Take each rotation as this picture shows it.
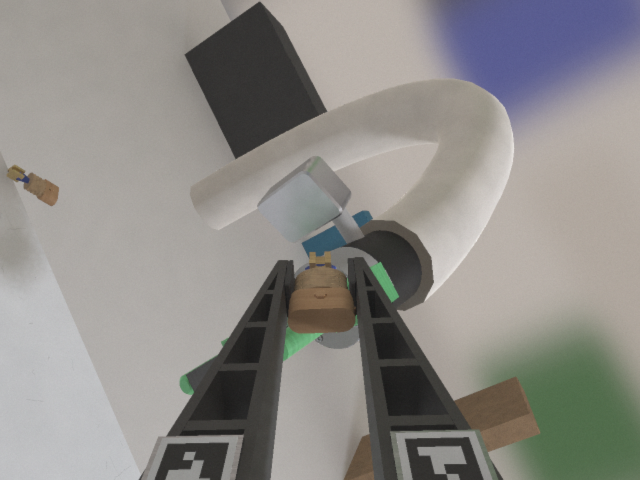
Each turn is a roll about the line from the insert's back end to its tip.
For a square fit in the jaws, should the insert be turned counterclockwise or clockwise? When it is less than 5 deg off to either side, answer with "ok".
ok
